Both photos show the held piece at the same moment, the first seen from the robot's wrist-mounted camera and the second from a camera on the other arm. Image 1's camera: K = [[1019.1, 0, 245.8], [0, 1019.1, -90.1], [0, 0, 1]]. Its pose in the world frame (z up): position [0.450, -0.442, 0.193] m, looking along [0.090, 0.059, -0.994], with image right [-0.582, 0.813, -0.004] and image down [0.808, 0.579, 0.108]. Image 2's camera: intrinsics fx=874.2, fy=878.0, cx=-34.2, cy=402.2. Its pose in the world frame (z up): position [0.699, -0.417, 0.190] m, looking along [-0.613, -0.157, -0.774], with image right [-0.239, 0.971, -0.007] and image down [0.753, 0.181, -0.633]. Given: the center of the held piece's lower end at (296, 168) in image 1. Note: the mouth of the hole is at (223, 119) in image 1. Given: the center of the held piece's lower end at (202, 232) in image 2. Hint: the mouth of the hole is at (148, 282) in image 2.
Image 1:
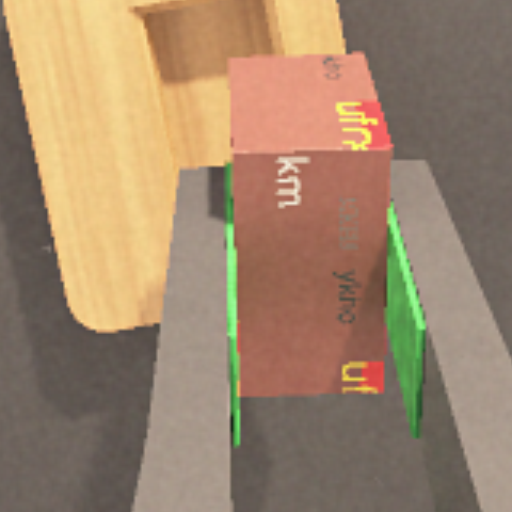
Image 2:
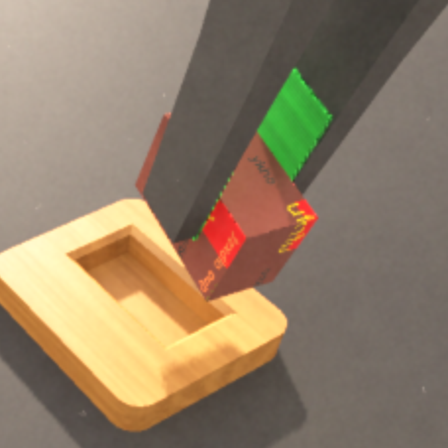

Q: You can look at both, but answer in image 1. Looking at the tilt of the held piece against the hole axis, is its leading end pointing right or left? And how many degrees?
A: left, 2°
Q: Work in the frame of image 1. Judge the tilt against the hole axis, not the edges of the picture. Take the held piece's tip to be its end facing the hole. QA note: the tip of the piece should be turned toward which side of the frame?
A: Right
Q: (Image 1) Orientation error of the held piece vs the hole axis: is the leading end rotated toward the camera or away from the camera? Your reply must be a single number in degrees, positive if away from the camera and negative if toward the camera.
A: -13
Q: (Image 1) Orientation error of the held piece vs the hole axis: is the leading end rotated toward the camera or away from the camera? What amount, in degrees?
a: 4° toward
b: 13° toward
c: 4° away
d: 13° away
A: b
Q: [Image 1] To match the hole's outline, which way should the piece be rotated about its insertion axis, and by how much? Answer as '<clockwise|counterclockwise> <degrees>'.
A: counterclockwise 9
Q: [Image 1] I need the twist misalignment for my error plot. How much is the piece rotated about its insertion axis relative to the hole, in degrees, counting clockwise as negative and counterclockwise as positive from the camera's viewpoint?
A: -9°
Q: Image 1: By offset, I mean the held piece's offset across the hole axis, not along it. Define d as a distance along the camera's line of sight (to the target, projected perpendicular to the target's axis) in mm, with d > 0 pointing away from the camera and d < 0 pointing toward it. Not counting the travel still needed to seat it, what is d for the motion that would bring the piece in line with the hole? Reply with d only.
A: -3.2
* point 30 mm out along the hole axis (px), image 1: (218, 179)
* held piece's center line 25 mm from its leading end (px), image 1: (310, 267)
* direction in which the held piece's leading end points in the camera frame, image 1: [-0.03, -0.33, 0.94]
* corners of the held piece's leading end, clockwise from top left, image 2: (134, 185), (198, 168), (272, 282), (206, 302)
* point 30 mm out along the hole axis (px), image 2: (165, 200)
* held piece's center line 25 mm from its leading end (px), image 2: (235, 171)
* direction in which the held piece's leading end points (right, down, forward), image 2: [-0.11, 0.46, 0.88]
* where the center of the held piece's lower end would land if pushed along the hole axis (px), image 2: (190, 277)
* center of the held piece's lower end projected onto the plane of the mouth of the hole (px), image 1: (292, 134)
